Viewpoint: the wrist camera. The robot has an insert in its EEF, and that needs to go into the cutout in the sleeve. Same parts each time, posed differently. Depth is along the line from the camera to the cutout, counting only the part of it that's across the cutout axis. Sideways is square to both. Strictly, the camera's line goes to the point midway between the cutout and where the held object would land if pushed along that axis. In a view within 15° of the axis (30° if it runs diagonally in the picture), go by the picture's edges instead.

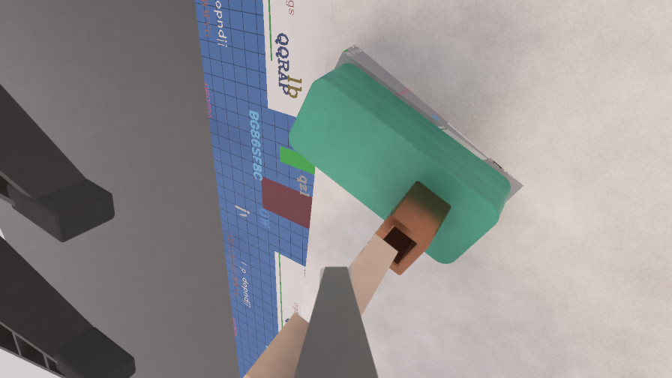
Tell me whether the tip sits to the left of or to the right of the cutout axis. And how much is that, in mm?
Left, 3.8 mm
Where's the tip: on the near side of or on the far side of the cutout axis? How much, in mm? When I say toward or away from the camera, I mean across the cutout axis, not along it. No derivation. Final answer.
Near side, 0.9 mm
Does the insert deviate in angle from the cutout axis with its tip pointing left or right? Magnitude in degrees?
Left, 2°
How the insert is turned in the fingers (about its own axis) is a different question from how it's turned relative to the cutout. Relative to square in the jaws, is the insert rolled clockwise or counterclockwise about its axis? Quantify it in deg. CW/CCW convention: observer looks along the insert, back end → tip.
Clockwise, 31°
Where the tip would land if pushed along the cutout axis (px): (387, 238)

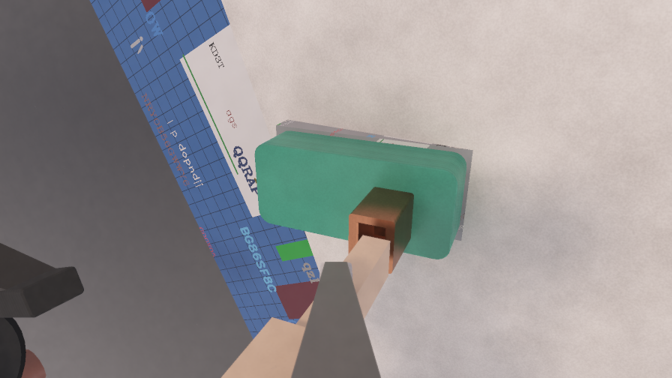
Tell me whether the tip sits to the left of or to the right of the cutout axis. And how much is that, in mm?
Right, 3.6 mm
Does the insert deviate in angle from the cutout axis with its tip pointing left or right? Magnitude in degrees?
0°
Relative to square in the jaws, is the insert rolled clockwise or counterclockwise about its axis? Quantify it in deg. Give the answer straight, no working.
0°
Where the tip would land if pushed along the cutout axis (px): (380, 248)

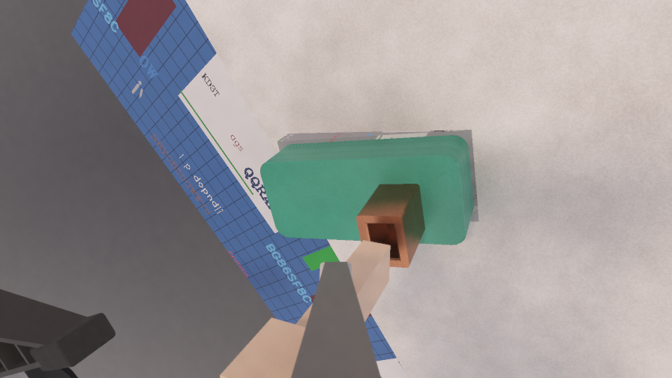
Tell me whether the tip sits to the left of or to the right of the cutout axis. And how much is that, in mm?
Right, 1.1 mm
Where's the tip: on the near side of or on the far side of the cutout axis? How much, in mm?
Far side, 2.0 mm
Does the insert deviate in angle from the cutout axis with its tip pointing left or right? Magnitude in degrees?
Right, 3°
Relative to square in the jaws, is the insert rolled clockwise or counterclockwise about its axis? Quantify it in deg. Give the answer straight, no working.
Counterclockwise, 2°
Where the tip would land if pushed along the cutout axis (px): (383, 247)

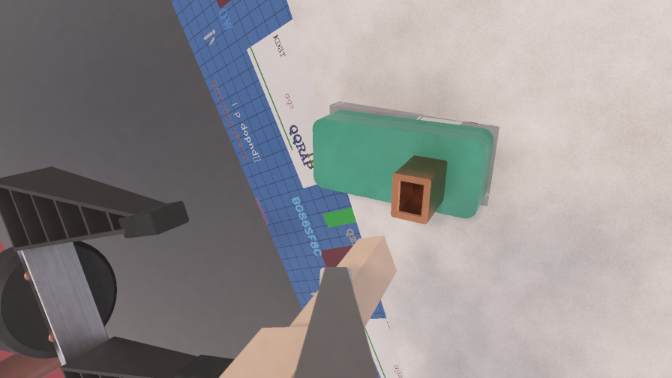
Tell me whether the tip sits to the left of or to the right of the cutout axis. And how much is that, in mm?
Right, 4.9 mm
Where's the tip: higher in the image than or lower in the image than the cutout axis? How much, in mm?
Lower, 0.1 mm
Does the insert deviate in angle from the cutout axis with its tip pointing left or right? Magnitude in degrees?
Left, 3°
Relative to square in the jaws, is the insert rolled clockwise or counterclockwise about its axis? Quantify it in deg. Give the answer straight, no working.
Counterclockwise, 22°
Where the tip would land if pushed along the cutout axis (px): (421, 201)

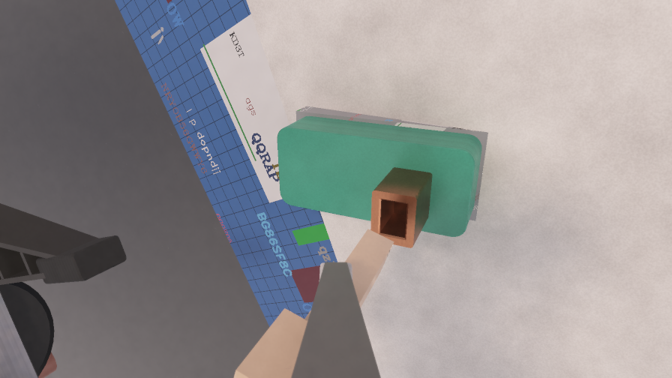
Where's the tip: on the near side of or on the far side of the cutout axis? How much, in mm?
Far side, 3.1 mm
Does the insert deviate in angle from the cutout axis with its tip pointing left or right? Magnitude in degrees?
Left, 1°
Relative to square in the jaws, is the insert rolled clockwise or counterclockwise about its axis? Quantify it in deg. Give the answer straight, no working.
Clockwise, 18°
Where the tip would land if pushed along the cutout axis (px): (390, 226)

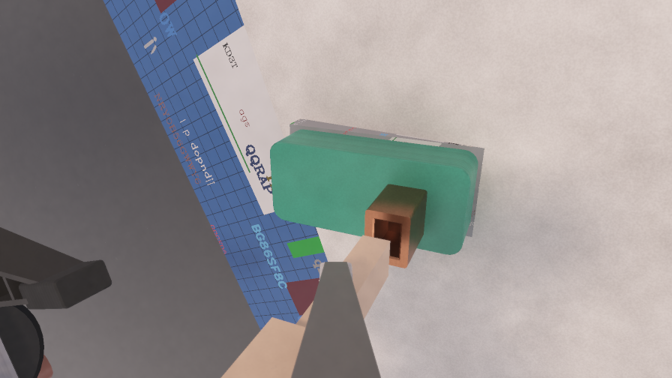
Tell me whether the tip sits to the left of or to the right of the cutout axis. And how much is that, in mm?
0.0 mm
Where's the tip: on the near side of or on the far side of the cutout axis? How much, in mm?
0.0 mm
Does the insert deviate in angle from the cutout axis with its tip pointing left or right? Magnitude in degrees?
0°
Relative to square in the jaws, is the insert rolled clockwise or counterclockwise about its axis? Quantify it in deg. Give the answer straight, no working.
0°
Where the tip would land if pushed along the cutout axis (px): (386, 239)
